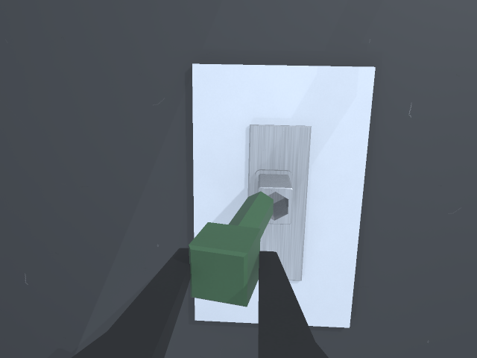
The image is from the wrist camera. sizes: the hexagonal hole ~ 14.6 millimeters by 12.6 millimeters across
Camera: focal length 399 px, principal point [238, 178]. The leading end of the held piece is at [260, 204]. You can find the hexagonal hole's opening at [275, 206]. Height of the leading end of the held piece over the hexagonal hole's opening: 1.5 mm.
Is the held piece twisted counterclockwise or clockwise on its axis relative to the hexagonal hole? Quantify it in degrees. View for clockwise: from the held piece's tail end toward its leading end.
0 degrees
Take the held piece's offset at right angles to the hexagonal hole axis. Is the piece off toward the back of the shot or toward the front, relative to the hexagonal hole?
Toward the front
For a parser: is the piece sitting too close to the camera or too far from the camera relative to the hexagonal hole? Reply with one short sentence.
It is too close to the camera.
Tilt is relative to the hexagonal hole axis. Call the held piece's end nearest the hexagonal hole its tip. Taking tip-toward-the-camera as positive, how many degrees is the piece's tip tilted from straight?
3 degrees
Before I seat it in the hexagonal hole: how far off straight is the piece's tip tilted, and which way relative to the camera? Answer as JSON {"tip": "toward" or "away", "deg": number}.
{"tip": "toward", "deg": 3}
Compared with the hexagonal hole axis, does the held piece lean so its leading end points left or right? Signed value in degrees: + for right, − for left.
13
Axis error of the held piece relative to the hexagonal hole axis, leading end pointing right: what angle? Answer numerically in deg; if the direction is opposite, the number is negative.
13
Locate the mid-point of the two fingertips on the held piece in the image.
[227, 254]
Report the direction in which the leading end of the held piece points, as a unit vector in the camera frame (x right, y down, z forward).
[0.27, -0.30, 0.92]
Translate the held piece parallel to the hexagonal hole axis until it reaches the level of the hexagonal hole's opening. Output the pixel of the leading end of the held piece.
[260, 203]
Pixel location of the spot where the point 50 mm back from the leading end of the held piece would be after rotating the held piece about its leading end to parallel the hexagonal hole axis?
[261, 247]
